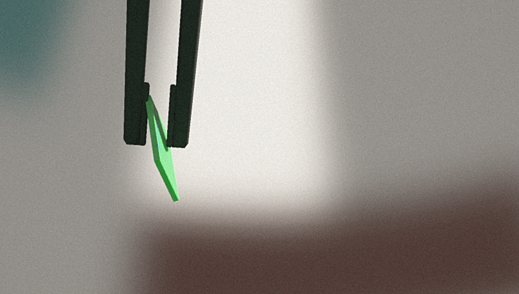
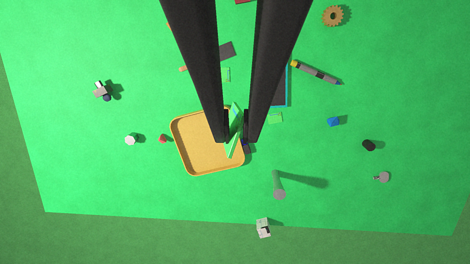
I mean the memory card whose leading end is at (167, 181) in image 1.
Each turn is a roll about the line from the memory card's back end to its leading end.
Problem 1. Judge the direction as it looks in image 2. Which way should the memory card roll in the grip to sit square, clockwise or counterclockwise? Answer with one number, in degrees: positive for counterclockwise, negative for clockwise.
19
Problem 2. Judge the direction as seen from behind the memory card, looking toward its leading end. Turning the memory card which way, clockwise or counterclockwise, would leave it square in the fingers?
counterclockwise
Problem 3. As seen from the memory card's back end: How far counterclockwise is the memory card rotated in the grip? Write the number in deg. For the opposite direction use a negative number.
-19
